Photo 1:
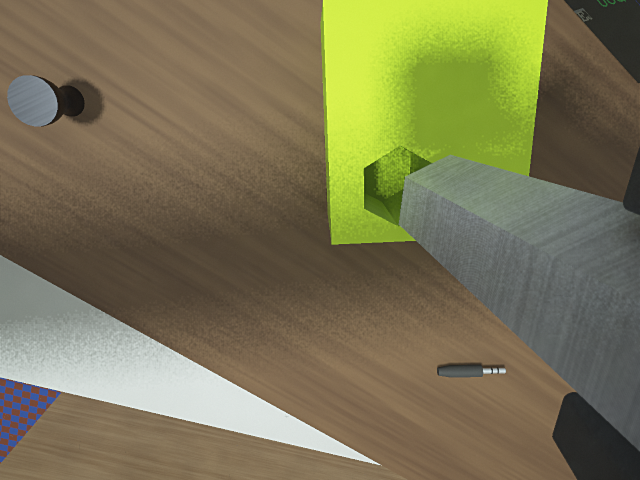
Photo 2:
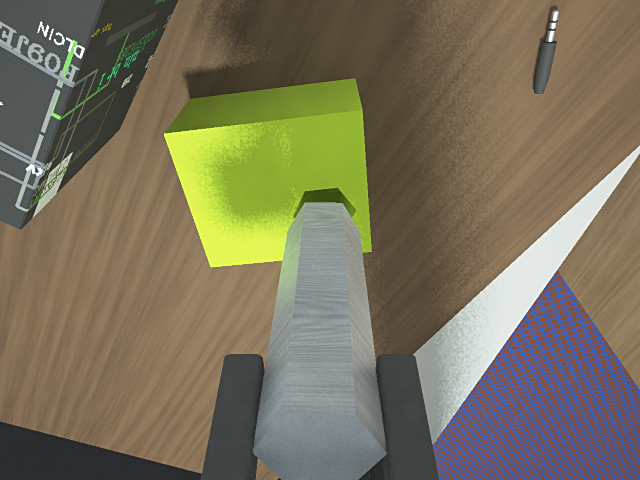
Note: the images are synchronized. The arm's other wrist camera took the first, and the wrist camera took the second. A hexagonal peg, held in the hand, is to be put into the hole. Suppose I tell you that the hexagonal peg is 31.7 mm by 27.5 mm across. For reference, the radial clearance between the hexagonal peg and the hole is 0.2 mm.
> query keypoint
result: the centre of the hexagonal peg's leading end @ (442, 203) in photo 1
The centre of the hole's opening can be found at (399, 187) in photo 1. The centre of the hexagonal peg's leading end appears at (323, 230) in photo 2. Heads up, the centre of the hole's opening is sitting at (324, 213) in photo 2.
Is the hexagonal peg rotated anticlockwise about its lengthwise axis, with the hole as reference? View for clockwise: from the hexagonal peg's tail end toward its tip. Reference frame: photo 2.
no

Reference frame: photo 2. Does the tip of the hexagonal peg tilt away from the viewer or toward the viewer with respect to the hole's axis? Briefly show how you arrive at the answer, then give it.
If it were straight, the hexagonal peg would be seen about 35° from end-on
It's seen about 30° from end-on
Its tail end leans 35 - 30 = 5° toward the viewer, so its tip points away from the viewer
=> away

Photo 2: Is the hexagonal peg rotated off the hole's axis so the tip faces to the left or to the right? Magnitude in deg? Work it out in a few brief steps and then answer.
Tip at (323, 230)
50 mm back along its center line: (322, 304)
If it were straight, that would be at (324, 313)
The difference has a component of 2.3 px to the left
At about 2.92 px/mm, that's 2.3 / 2.92 = 0.8 mm
Its tail end leans asin(0.8 / 50) = 1° that way, so its tip points to the right
=> 1 degree right

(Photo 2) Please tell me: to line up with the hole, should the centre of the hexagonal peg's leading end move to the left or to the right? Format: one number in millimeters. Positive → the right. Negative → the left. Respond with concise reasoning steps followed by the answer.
Tip at (323, 230), hole at (324, 213)
Gap along the axis ≈ 27.8 mm
Pushed straight in, it lands at (323, 198)
Its miss has a component of 1.2 px to the left
Scale that way ≈ 2.01 px/mm
Offset = 1.2 / 2.01 = 0.6 mm
=> 0.6

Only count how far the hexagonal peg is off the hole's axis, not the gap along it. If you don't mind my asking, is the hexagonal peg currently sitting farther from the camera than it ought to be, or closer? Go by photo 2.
closer
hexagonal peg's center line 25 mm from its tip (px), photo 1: (476, 222)
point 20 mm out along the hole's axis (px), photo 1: (410, 198)
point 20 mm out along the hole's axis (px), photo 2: (324, 236)
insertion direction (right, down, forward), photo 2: [0.00, -0.59, 0.81]
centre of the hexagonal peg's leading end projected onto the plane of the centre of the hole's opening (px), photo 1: (421, 187)
